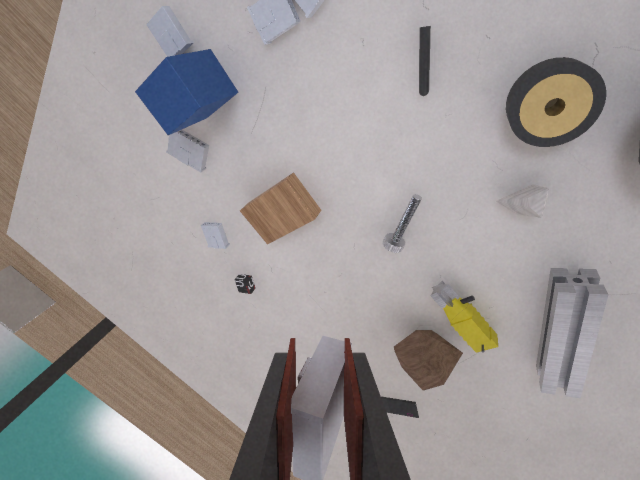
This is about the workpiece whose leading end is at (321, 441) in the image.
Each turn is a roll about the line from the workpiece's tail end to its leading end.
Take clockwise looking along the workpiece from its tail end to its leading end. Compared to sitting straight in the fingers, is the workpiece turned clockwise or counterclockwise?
clockwise
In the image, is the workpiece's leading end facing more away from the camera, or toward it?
away
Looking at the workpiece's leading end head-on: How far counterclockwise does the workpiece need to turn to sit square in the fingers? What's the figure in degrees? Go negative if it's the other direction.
-20
